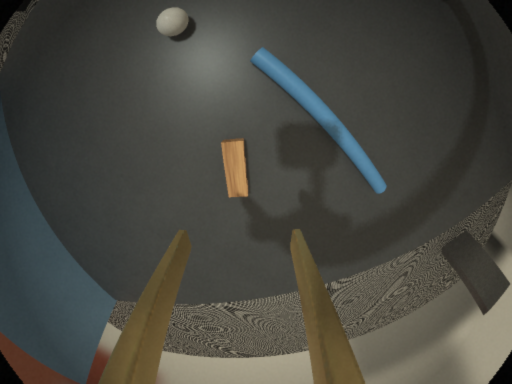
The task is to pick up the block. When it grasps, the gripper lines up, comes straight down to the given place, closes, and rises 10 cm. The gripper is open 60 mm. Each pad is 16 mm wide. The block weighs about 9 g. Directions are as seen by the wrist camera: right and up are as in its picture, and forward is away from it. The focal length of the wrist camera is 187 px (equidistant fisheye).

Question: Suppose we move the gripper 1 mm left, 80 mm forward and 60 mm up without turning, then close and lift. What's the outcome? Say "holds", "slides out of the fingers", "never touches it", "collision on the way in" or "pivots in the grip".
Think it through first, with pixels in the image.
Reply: Open fingertips: [215, 159] and [274, 158]
Their height above the table: 7 mm
Way in: clear.
The fingers overlap it by 5 mm from their tips.
Width at the pads: 22 mm
Once gripped, the pads press on it head-on.
Weight: about 9 g
Center of mass: [235, 168], 11 mm horizontally from the middle of where it's gripped
The pads can hold that.
Answer: holds
